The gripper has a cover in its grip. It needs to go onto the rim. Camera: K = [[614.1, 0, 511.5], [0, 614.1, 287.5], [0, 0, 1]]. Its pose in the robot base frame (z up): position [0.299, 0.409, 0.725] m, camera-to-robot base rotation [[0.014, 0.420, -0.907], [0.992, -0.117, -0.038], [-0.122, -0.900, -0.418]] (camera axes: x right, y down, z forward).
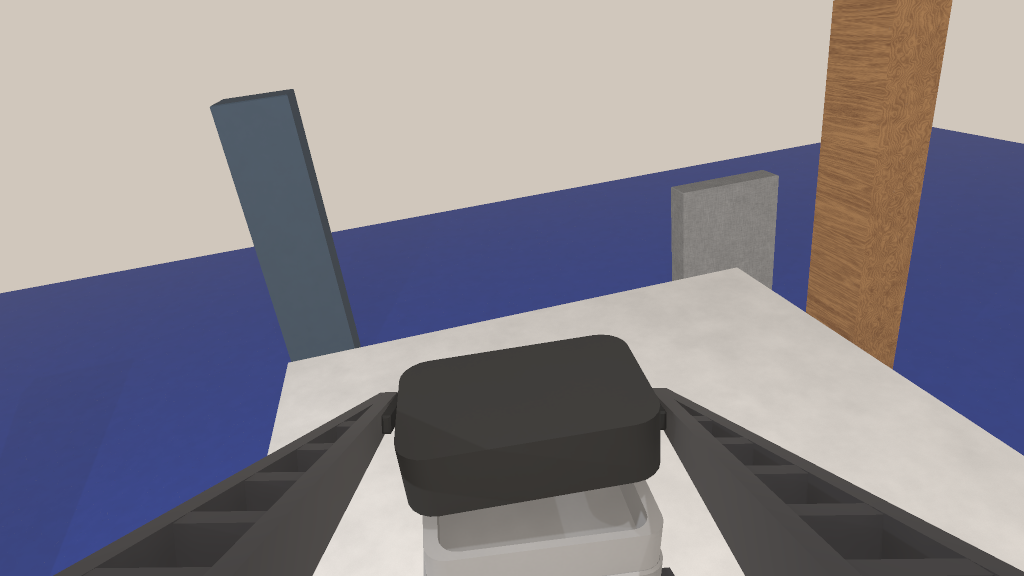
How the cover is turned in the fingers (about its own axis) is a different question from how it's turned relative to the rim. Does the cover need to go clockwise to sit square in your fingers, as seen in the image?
Yes
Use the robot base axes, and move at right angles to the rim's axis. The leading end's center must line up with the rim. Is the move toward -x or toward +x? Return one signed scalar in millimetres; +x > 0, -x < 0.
8.6
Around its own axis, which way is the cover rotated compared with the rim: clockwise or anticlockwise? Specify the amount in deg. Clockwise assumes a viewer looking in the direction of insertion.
1.1 degrees clockwise
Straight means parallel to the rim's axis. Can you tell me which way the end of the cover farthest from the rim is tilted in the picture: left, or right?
Left
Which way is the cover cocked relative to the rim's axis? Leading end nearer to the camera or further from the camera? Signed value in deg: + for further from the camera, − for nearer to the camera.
0.7
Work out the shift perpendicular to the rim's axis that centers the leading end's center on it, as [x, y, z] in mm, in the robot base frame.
[8.6, 1.6, -0.2]
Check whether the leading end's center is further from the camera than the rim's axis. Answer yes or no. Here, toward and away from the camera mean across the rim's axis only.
Yes
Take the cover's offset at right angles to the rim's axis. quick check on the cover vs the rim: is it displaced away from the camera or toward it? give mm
away from the camera, 8.6 mm
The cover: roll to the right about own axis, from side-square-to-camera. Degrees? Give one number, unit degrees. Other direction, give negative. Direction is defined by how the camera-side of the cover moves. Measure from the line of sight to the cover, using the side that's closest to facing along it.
3.3
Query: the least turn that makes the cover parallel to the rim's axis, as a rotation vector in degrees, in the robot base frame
[-5, -1, 0]
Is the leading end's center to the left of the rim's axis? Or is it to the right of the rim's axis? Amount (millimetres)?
1.9 mm left
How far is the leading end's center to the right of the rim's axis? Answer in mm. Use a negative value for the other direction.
-1.9
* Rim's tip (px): (536, 491)
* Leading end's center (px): (527, 443)
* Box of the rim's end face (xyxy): [422, 435, 670, 564]
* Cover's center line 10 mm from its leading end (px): (523, 409)
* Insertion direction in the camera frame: [0.02, 0.90, 0.43]
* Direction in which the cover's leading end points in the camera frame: [0.11, 0.89, 0.43]
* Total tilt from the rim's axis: 5.0 degrees
